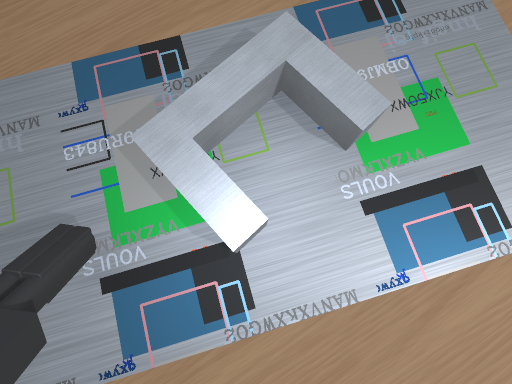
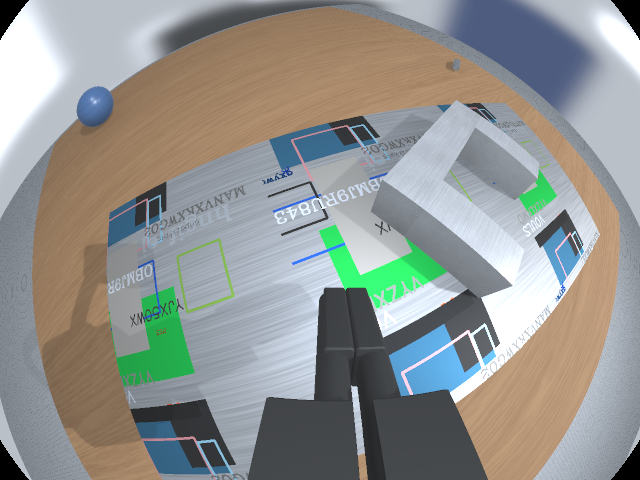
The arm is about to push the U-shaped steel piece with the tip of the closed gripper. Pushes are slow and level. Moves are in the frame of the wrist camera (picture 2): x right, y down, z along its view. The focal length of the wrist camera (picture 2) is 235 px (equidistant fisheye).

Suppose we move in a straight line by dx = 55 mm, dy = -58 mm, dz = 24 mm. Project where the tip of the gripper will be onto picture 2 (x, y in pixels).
(430, 193)

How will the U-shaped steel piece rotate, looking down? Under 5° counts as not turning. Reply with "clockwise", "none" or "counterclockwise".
none

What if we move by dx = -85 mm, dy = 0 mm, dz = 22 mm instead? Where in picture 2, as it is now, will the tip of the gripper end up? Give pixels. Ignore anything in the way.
(197, 289)

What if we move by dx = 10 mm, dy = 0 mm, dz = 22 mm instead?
(357, 294)

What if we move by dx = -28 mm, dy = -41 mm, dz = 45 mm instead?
(293, 222)

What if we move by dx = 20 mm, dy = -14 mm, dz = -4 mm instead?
(390, 276)

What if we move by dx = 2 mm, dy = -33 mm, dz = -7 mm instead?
(351, 233)

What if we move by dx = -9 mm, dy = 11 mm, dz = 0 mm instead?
(323, 327)
